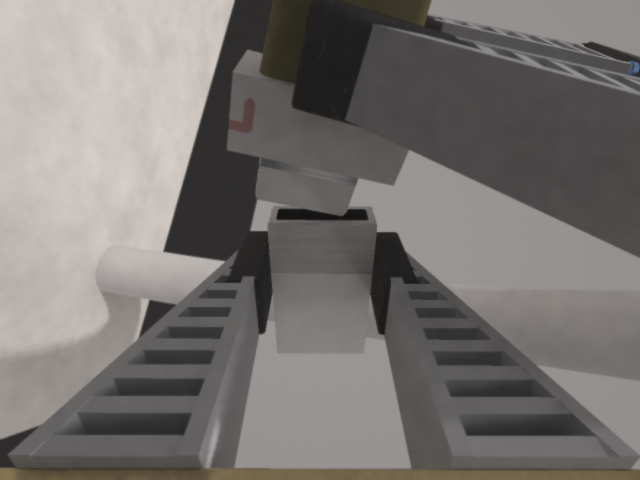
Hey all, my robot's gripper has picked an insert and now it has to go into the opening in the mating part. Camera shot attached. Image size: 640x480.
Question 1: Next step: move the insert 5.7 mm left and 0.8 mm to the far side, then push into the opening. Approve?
No. That move goes the wrong way. Tilt the insert's tail end 12.9 degrees left and 9.3 degrees to the far side, pivoting on its leading end. Shift the insert 5.7 mm right and 0.8 mm to the far side. Then guide it straight in.
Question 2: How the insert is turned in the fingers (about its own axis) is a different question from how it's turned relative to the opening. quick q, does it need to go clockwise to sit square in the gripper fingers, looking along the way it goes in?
yes
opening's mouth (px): (322, 214)
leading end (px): (301, 201)
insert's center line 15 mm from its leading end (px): (313, 150)
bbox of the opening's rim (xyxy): [275, 208, 369, 220]
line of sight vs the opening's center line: 63.1 degrees
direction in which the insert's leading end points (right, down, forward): [-0.24, 0.74, 0.63]
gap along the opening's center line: 4.2 mm
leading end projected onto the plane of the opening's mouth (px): (301, 215)
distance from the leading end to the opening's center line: 5.7 mm
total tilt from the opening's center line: 15.9 degrees
